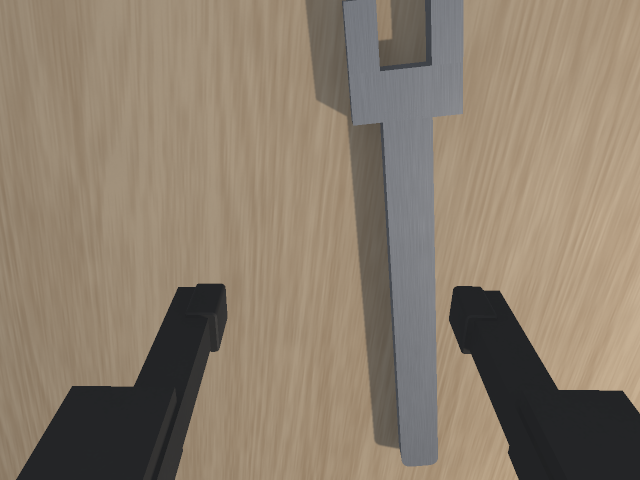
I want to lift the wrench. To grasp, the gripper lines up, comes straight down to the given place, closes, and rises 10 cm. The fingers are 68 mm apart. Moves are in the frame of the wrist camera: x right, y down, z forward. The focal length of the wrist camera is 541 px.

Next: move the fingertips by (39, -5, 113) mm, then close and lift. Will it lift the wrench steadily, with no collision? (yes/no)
no

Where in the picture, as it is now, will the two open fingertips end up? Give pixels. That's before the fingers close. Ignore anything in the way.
(341, 266) and (474, 267)
